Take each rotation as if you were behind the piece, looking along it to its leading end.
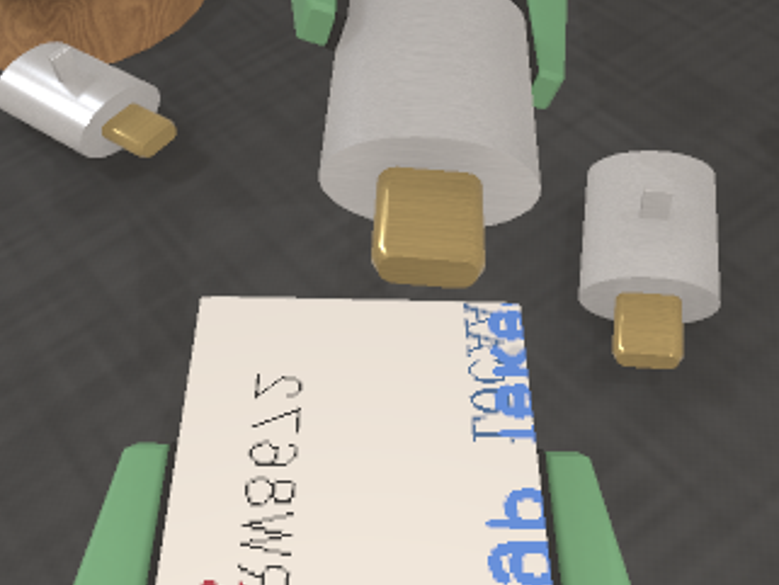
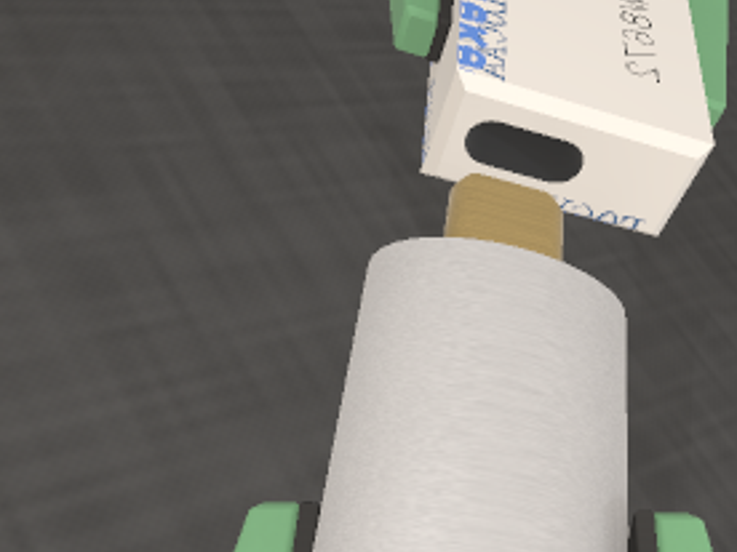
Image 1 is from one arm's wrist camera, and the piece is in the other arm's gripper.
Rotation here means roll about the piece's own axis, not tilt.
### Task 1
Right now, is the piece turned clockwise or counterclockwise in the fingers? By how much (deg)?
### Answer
Clockwise, 14.7°

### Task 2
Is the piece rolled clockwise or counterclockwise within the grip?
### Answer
Clockwise
